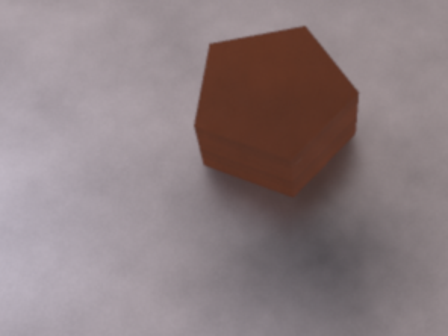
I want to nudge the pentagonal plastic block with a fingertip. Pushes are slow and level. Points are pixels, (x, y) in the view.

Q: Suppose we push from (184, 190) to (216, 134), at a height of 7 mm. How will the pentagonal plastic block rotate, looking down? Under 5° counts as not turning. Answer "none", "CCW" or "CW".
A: CW
